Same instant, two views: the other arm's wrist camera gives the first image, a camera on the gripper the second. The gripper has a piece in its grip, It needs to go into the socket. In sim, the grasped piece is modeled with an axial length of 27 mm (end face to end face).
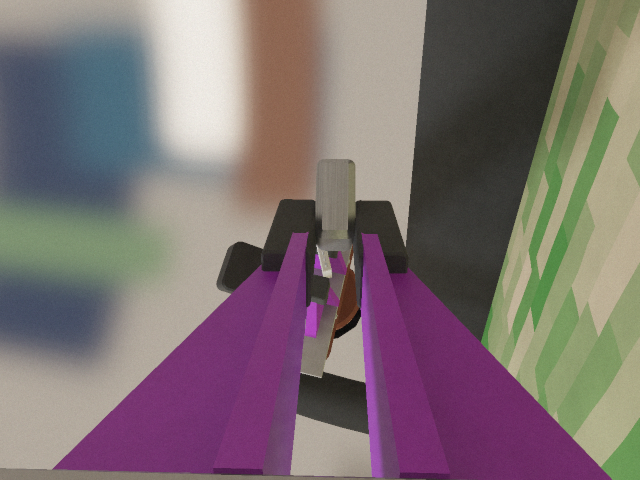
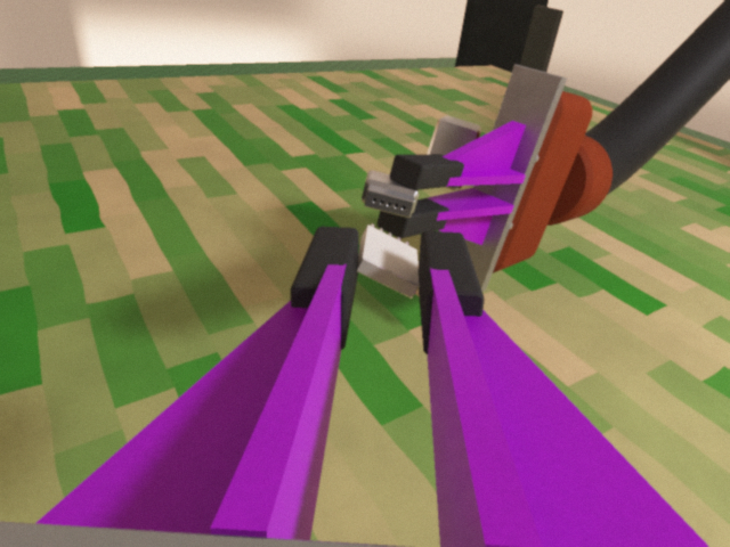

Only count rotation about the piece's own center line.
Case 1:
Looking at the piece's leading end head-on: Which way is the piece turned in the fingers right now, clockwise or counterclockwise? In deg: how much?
26° counterclockwise
